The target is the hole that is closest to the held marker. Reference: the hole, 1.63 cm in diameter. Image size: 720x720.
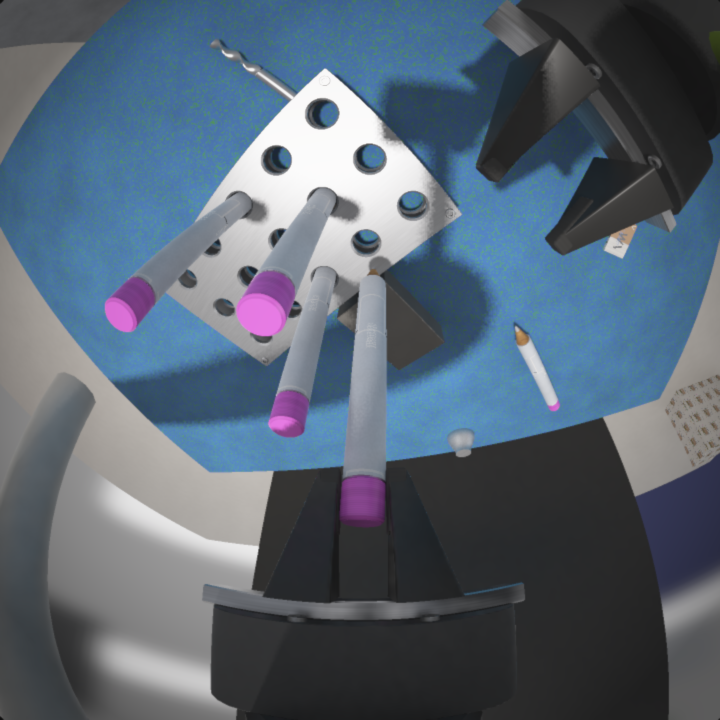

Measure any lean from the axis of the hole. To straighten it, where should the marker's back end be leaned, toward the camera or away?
It should be leaned toward the camera.

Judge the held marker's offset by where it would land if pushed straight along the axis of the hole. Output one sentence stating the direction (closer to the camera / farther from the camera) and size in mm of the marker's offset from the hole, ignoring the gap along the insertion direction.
The marker is 12 mm farther from the camera.

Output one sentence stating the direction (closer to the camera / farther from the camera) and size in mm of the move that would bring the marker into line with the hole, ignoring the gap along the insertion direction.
Move it 12 mm closer to the camera.

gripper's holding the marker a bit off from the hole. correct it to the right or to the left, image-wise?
to the left
